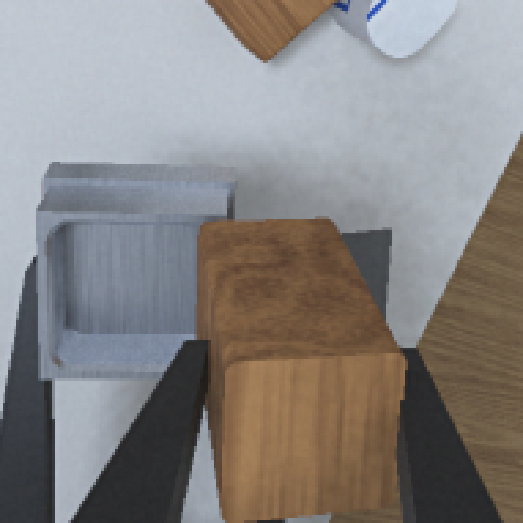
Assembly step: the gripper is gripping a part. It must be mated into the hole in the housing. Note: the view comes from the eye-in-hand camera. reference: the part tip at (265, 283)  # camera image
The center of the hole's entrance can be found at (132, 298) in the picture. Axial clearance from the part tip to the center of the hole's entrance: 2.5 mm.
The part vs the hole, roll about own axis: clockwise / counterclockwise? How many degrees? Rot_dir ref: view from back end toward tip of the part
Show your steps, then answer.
Across its tip, its midline runs from (196, 286) to (332, 280)
Matched to the hole, that would run from (196, 286) to (332, 280)
So it's rolled about 0°
Answer: 0°

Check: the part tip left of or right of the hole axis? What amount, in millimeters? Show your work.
Tip at (265, 283), hole at (132, 298)
Gap along the axis ≈ 2.5 mm
Pushed straight in, it lands at (265, 277)
Its miss has a component of 130.2 px right
Scale that way ≈ 5.18 px/mm
Offset = 130.2 / 5.18 = 25.1 mm
Answer: right, 25.1 mm

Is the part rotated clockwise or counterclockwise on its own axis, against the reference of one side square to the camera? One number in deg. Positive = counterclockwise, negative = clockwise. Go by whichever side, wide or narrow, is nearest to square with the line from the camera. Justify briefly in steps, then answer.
Across its tip, its midline runs from (196, 286) to (332, 280)
Square to the camera, that would run from (199, 304) to (330, 261)
So it's rolled about 17° clockwise
Answer: -17

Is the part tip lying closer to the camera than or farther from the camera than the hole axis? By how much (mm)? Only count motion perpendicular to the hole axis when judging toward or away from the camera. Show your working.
Tip at (265, 283), hole at (132, 298)
Gap along the axis ≈ 2.5 mm
Pushed straight in, it lands at (265, 277)
Its miss has a component of 32.6 px closer to the camera
Scale that way ≈ 4.68 px/mm
Offset = 32.6 / 4.68 = 7.0 mm
Answer: closer, 7.0 mm

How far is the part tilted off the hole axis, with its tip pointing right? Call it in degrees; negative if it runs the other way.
-7
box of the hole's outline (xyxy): [50, 224, 212, 367]
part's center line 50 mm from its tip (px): (310, 430)
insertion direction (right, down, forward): [-0.11, -0.28, 0.95]
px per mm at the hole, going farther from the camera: 4.7
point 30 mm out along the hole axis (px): (111, 380)
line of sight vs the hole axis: 27°
